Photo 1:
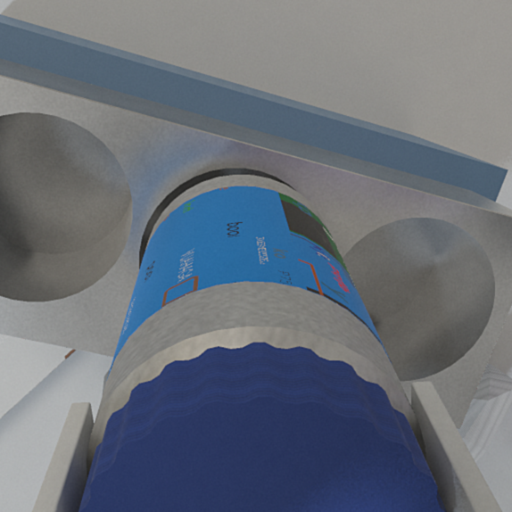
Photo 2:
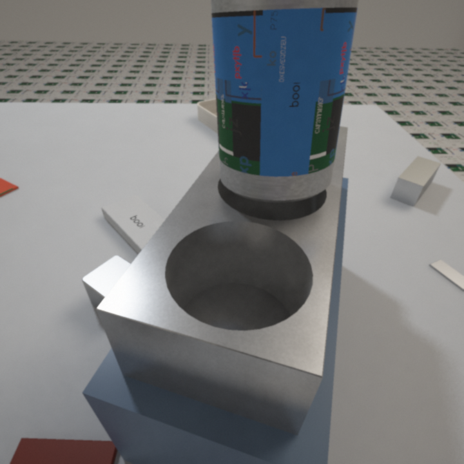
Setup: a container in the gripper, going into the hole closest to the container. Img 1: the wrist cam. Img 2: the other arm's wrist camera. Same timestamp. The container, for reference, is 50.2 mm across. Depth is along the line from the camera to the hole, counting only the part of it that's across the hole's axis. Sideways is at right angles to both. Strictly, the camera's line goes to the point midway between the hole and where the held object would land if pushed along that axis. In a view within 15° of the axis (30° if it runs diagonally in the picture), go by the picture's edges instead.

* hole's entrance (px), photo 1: (232, 258)
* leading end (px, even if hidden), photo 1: (239, 262)
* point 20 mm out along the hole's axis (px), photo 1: (244, 287)
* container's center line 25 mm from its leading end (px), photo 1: (243, 306)
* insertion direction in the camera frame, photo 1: [-0.11, -0.24, 0.96]
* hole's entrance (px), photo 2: (271, 187)
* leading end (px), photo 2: (274, 178)
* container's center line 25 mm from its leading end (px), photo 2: (277, 123)
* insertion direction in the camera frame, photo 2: [-0.02, 0.76, 0.65]
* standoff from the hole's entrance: 5 mm
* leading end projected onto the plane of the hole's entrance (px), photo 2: (273, 188)
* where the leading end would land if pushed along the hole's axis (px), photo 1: (237, 256)
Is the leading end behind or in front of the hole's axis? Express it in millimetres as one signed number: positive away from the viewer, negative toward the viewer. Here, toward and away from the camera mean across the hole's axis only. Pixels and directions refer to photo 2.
-1
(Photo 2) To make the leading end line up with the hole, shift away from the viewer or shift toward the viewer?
away
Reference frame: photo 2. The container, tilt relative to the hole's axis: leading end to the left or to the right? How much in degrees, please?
4 deg right
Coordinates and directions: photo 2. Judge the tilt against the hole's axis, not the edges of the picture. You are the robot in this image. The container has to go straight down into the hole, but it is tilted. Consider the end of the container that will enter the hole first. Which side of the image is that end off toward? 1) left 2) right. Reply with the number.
2
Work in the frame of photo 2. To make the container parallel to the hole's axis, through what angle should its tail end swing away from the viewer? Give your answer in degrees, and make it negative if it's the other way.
-7
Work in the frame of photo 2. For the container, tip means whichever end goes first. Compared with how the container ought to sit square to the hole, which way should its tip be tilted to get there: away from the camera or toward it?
Away from the camera
